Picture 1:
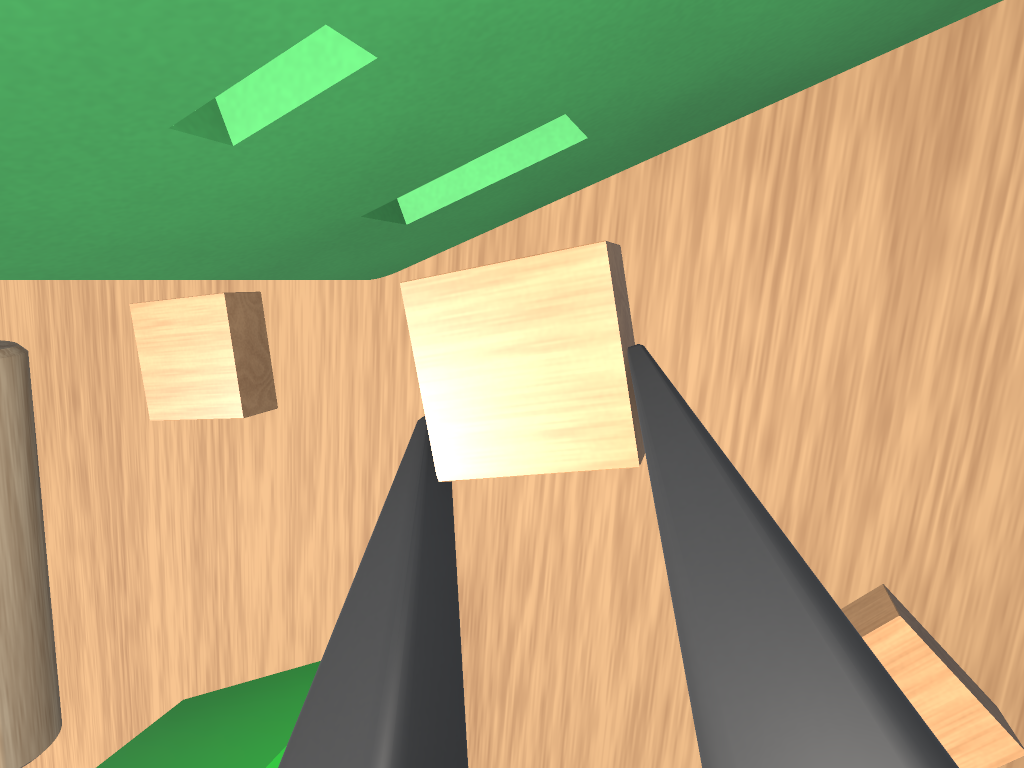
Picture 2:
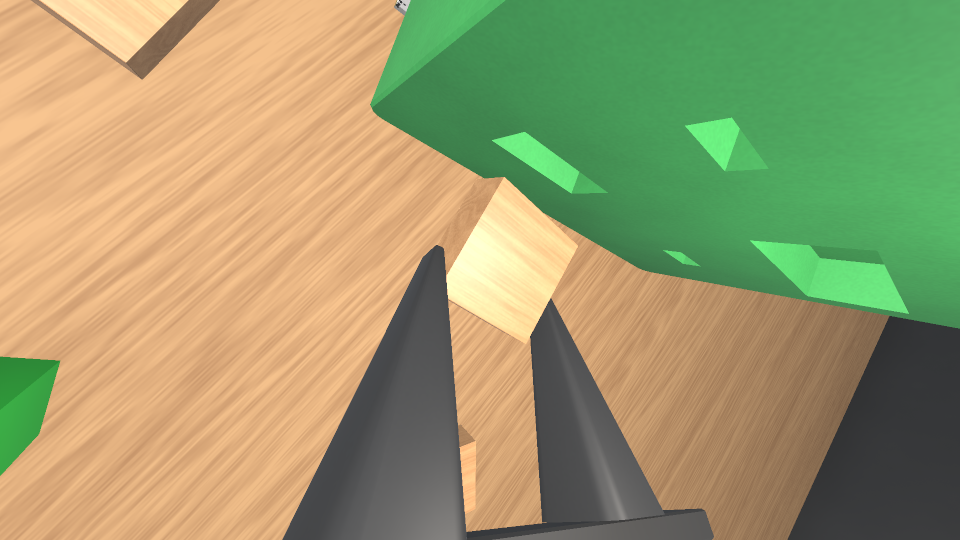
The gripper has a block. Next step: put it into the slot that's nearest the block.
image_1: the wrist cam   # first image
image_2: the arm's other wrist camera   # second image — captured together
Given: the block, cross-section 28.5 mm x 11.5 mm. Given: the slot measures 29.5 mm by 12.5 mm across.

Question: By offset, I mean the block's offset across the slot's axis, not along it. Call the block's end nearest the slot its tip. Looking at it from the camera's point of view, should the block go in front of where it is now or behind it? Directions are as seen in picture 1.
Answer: front

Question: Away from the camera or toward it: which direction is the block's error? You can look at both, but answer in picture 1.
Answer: Away from the camera.

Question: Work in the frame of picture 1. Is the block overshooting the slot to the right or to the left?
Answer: right

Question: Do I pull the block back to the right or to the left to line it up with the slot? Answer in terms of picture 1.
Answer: left

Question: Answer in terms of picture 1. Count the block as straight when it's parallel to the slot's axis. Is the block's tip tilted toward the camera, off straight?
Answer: Yes.

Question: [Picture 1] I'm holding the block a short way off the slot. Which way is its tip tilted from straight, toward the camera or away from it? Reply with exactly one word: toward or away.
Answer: toward

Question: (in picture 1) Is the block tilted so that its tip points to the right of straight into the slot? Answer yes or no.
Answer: yes

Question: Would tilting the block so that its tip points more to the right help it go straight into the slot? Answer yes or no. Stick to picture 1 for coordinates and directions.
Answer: no

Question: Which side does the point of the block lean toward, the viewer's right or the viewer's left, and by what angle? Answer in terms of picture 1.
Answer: The viewer's right, 10°
